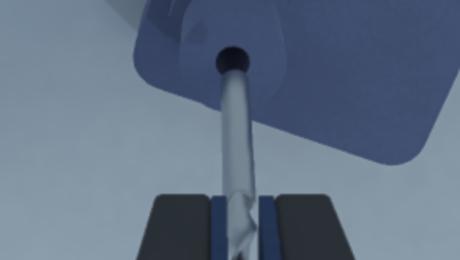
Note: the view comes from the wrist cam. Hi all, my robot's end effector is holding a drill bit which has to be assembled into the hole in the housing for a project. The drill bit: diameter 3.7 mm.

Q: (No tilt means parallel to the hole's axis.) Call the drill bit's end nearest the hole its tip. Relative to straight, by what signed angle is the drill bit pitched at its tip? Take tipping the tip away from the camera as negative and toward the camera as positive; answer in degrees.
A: +13°
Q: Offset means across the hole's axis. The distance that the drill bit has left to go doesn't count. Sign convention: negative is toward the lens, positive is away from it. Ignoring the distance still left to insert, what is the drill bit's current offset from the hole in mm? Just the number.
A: 1.1
